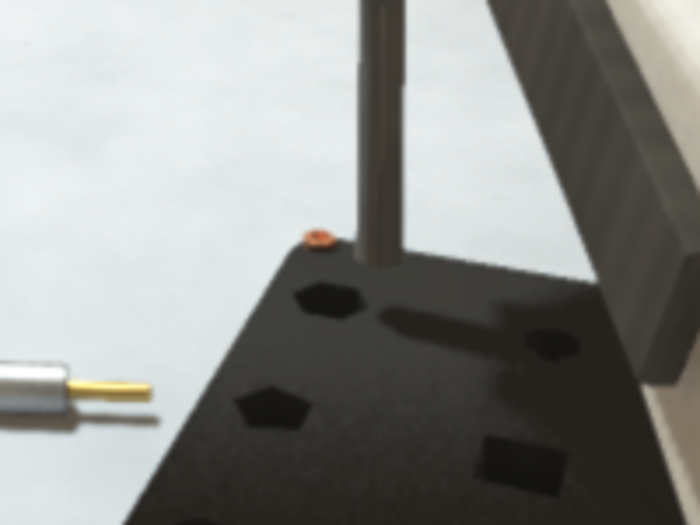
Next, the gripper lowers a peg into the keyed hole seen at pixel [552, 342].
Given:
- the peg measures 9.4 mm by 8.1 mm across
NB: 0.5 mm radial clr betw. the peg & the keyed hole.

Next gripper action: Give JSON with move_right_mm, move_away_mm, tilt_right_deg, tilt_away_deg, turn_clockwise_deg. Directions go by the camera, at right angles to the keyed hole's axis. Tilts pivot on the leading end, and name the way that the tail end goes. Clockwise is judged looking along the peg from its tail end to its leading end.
{"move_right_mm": 28.7, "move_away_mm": -5.4, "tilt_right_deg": 0, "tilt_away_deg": -12, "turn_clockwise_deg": 2}
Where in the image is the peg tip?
(379, 260)
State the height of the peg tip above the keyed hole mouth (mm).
9.2
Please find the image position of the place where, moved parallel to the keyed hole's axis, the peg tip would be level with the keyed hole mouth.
(379, 308)
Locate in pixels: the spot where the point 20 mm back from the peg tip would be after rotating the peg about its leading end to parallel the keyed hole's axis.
(379, 154)
